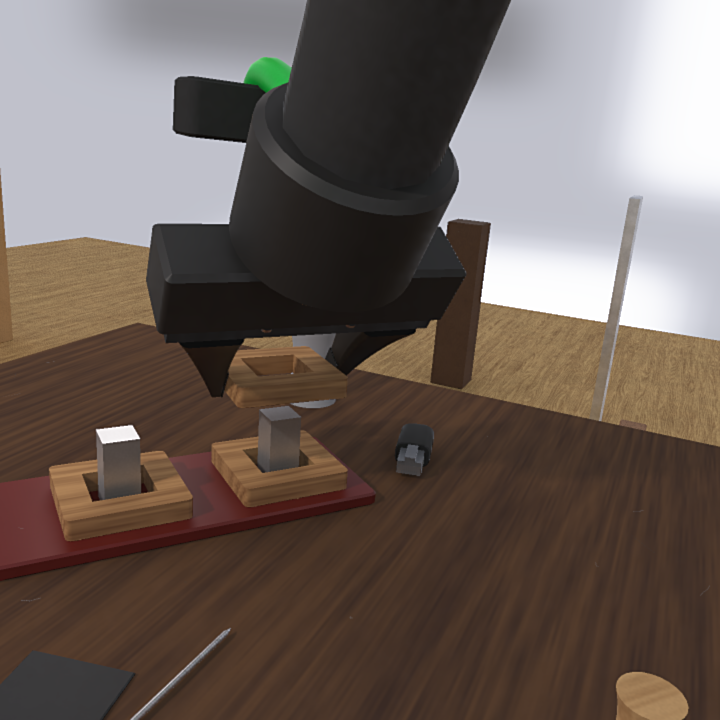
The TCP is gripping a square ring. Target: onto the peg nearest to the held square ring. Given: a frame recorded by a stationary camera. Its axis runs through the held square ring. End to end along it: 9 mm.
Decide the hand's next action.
Roll the square ring 3.0° counterclockwise, as seen from its tail end. Then slide it straight on.
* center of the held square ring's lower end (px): (275, 384)
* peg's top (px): (280, 413)
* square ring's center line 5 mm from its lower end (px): (276, 373)
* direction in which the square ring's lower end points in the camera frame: [-0.07, 0.95, 0.30]
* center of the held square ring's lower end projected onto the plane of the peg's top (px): (274, 412)
